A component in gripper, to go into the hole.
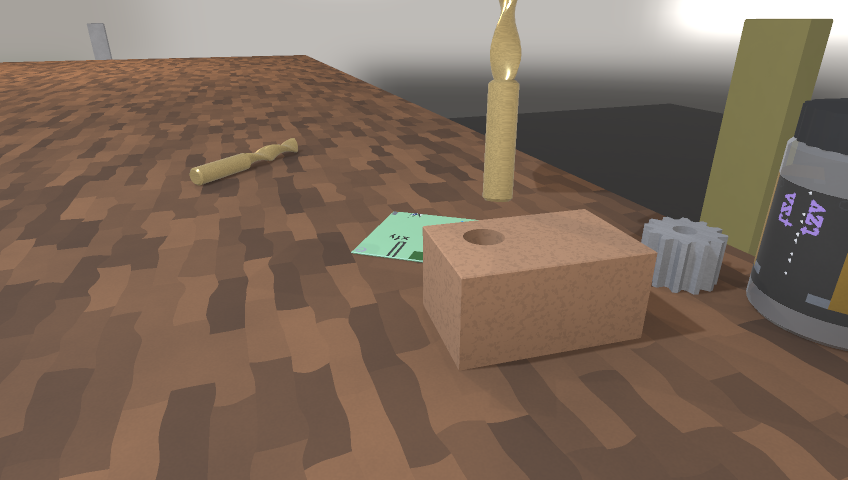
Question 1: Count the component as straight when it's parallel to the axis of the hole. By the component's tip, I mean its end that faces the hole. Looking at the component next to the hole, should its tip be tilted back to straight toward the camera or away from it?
Its tip should be tilted back away from the camera.

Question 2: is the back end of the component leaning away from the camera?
yes

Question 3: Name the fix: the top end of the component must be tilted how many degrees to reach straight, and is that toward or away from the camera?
11.9 degrees toward the camera

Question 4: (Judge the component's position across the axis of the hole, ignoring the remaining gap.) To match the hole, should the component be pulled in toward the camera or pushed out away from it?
Pulled in

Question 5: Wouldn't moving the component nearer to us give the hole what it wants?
Yes

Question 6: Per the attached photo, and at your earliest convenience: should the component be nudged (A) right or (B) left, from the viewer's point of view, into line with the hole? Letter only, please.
B

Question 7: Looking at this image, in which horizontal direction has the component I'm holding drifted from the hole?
To the right.
